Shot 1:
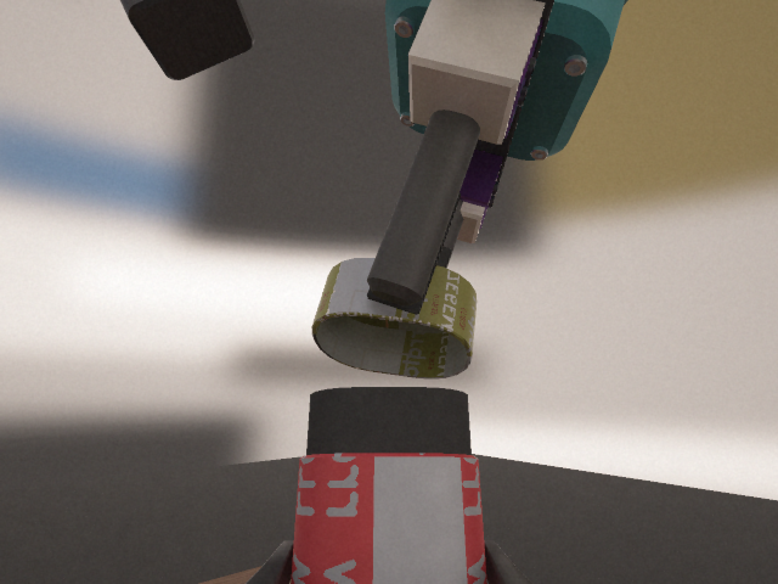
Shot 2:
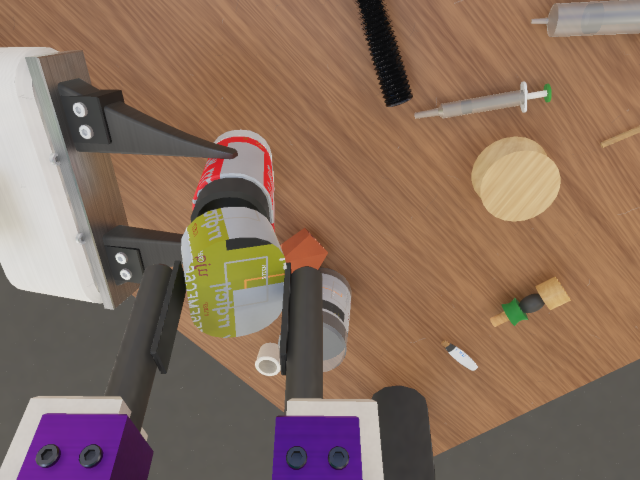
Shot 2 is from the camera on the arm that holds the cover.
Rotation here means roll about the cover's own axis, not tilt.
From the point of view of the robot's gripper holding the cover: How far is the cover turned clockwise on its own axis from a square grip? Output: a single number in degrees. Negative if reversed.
+2
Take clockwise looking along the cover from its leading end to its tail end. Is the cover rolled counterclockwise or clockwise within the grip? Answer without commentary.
counterclockwise
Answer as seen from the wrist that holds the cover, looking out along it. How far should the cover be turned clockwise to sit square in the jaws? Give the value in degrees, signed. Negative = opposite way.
-2
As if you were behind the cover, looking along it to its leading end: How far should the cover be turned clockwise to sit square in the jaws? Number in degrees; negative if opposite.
-2
